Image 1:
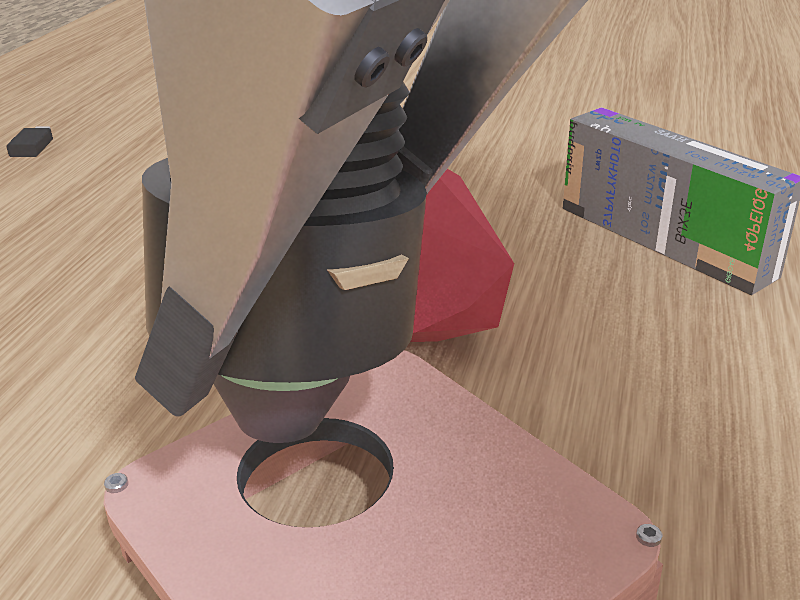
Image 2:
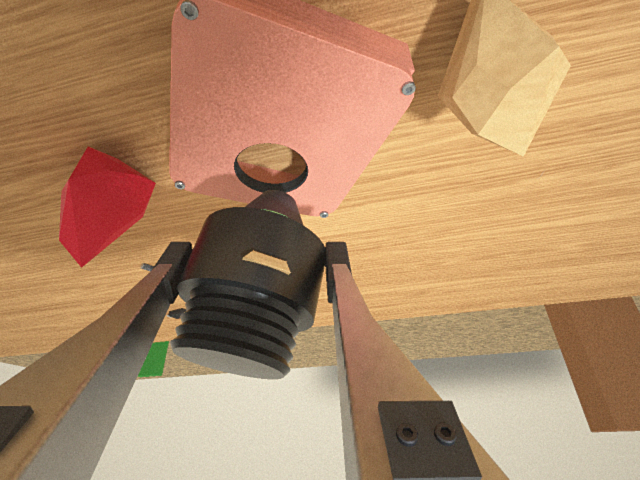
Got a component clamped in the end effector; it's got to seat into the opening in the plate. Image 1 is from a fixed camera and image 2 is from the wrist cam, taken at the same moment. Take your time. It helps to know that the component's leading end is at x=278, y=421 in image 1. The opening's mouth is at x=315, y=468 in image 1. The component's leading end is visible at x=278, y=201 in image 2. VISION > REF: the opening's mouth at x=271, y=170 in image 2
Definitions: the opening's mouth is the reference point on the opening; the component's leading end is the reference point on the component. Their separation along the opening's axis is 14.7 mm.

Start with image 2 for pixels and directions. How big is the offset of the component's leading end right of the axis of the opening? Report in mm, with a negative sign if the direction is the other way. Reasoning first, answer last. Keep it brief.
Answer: Leading end at x=278, y=201, opening at x=271, y=170
Gap along the axis ≈ 14.7 mm
Pushed straight in, it lands at x=279, y=179
Its miss has a component of 8.8 px right
Scale that way ≈ 1.95 px/mm
Offset = 8.8 / 1.95 = 4.5 mm
Answer: 4.5
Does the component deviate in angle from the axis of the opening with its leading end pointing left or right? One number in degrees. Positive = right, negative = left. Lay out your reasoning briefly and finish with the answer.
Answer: Leading end at x=278, y=201
50 mm back along its center line: x=251, y=292
If it were straight, that would be at x=273, y=295
The difference has a component of 23.0 px left
At about 2.35 px/mm, that's 23.0 / 2.35 = 9.8 mm
Its tail end leans asin(9.8 / 50) = 11° that way, so its leading end points right
Answer: 11
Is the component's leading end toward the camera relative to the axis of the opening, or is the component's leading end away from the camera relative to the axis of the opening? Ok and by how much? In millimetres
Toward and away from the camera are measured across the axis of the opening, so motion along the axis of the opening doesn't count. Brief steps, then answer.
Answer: Image 2: leading end at x=278, y=201, opening at x=271, y=170
Image 1: leading end at x=278, y=421, opening at x=315, y=468
Let g be the gap along the axis, d the offset away from image 2's camera, and s the offset to the right in image 2
s ≈ 4.5 mm
In image 2 it looks 14.9 mm out along the axis: 0.74 g + 0.67 d - 0.01 s = 14.9
In image 1 it looks -7.5 mm across the axis (right is positive): -0.69 d - 0.73 s = -7.5
Solving: g = 14.7 mm, d = 6.1 mm
Answer: 6.1 mm away
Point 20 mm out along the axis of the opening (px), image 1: x=309, y=403
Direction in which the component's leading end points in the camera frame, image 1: [-0.08, 0.92, 0.39]
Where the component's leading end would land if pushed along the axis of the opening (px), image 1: x=284, y=468
